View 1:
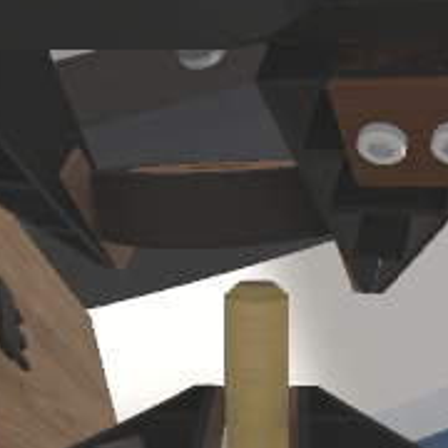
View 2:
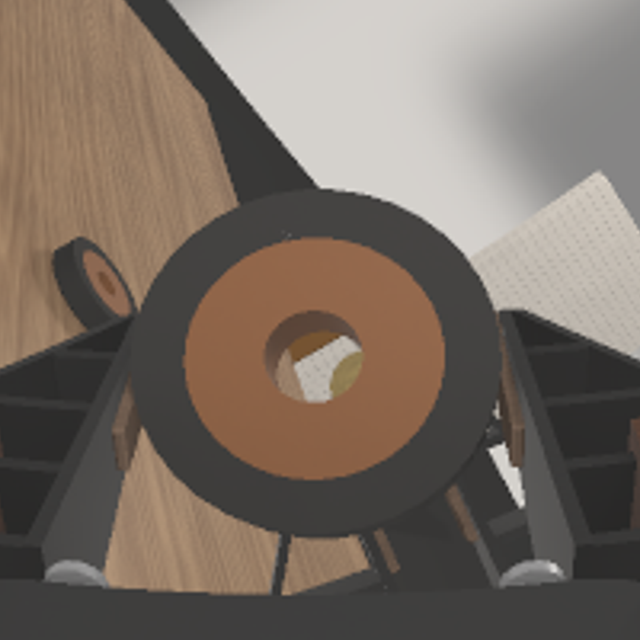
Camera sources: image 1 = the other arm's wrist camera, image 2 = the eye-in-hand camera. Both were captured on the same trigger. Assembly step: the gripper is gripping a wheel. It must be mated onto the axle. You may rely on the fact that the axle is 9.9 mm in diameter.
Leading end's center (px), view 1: (223, 231)
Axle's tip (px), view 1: (256, 283)
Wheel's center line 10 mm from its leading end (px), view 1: (219, 167)
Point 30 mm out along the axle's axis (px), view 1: (256, 88)
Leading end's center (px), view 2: (323, 374)
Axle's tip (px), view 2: (370, 383)
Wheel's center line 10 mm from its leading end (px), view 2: (313, 356)
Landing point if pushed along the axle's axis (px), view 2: (325, 386)
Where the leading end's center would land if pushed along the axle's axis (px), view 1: (223, 280)
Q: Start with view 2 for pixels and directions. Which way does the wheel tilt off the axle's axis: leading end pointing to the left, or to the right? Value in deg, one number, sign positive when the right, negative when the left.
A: 4
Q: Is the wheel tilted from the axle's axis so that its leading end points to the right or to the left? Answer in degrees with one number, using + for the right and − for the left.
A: 4
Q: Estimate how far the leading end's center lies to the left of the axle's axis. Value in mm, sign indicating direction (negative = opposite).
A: 5.4
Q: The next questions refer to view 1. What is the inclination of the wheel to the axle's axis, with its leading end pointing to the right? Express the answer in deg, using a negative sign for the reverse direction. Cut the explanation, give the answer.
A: 3
